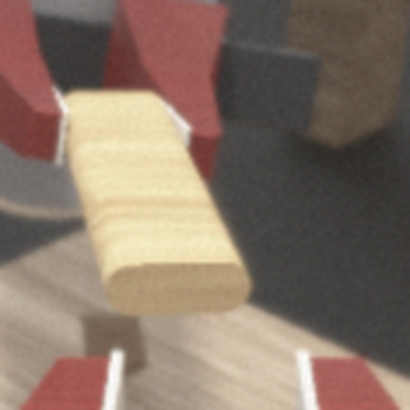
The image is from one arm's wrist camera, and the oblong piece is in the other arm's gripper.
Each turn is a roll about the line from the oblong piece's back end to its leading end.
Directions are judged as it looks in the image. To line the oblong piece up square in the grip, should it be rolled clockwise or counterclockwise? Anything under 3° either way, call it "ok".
Clockwise
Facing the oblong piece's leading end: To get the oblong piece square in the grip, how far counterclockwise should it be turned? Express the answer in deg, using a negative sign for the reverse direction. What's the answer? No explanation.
-8
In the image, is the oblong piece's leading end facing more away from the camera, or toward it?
Toward
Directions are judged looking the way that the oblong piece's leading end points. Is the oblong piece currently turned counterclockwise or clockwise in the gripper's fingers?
Clockwise
